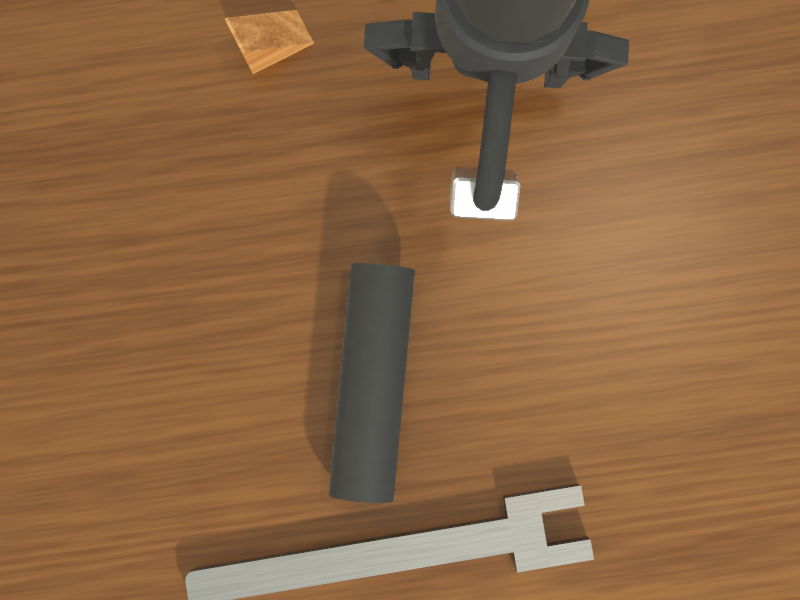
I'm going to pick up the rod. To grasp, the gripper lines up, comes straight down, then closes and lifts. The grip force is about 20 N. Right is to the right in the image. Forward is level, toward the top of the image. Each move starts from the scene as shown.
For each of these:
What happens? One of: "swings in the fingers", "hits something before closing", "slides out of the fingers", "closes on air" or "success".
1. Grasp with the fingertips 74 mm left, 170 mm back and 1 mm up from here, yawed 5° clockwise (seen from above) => slides out of the fingers
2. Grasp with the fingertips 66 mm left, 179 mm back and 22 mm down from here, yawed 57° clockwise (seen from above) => hits something before closing
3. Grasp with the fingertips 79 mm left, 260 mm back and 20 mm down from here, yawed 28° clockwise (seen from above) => slides out of the fingers
